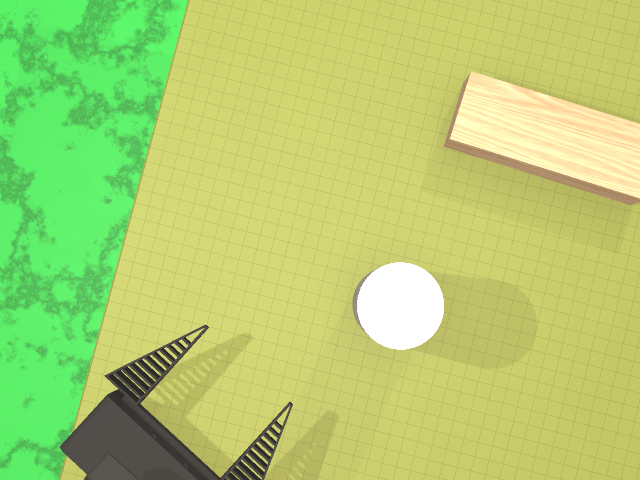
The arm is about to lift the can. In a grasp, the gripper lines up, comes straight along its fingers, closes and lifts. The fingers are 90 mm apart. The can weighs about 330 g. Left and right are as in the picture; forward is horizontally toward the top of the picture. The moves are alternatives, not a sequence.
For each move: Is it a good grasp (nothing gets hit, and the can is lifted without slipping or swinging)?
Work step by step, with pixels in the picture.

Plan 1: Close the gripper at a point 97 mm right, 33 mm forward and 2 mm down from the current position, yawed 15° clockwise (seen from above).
Open fingertips: (337, 278) and (396, 371)
Their height above the table: 60 mm
Way in: clear.
The fingers overlap it by 5 mm from their tips.
They meet a corner or a slope.
That's too steep for friction to hold.
Answer: No.

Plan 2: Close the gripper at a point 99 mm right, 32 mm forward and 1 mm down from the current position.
Open fingertips: (328, 288) and (410, 362)
Their height above the table: 61 mm
Way in: clear.
The fingers overlap it by 7 mm from their tips.
They meet a corner or a slope.
That's too steep for friction to hold.
Answer: No.

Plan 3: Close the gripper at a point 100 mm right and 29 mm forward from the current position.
Open fingertips: (330, 292) and (411, 366)
Their height above the table: 62 mm
Way in: clear.
The fingers overlap it by 5 mm from their tips.
They only catch its edge, so the first finger pushes it aside.
Answer: No.
